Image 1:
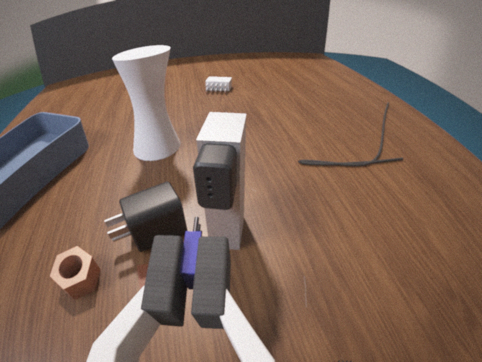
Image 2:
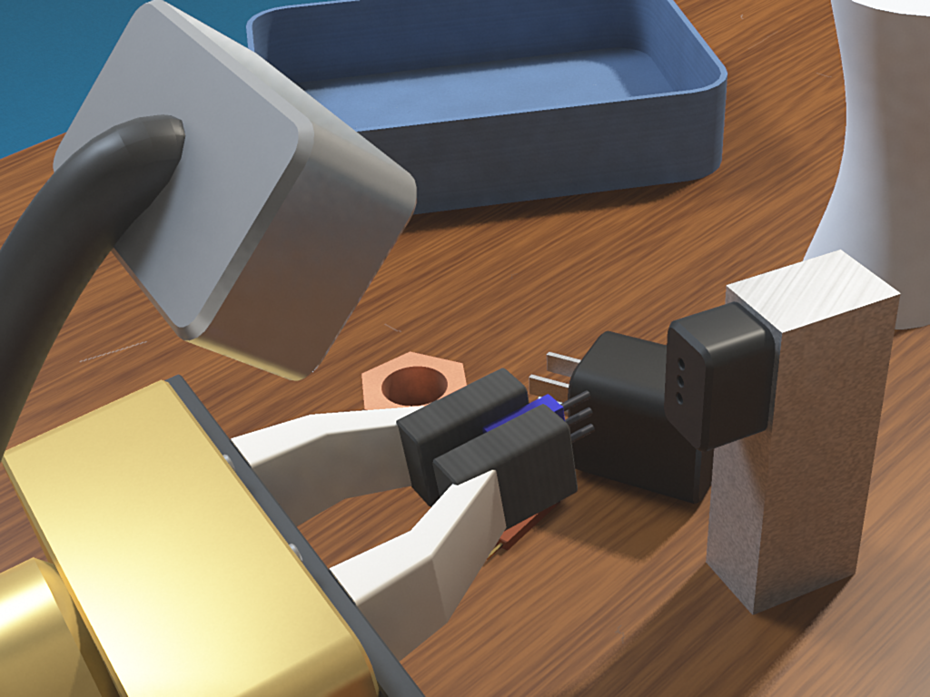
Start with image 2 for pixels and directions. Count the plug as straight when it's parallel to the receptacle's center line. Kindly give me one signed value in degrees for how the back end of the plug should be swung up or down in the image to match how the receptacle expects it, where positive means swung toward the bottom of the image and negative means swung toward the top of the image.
-8°
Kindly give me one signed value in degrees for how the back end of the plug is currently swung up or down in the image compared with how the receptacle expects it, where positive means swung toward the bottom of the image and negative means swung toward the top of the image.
+8°
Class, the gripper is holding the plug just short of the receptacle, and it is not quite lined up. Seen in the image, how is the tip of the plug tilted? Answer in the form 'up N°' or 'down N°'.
up 8°
